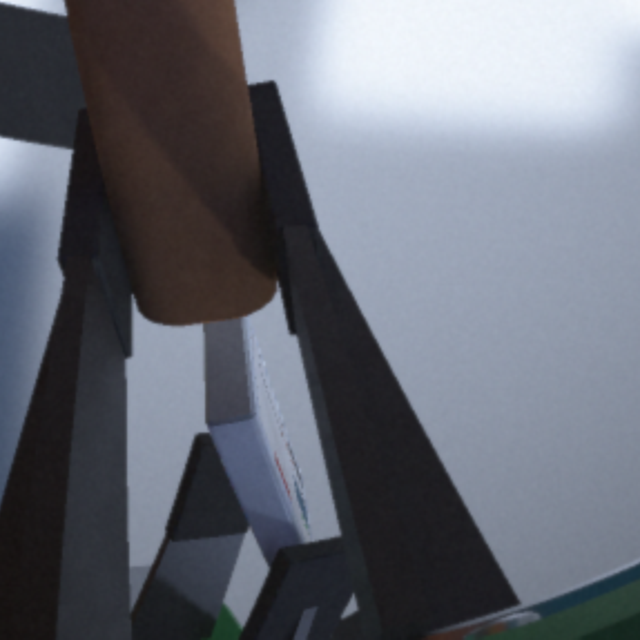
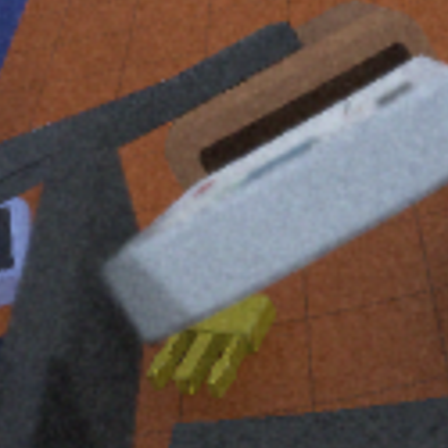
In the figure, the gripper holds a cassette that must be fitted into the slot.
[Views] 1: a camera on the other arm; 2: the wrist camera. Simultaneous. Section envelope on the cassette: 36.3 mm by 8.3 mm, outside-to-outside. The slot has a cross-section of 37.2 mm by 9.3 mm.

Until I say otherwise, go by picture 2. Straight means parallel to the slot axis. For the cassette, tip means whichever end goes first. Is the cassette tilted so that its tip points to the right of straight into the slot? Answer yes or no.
yes

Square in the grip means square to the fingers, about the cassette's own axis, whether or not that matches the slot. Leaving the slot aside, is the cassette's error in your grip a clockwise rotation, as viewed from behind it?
No

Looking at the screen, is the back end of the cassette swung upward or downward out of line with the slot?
upward
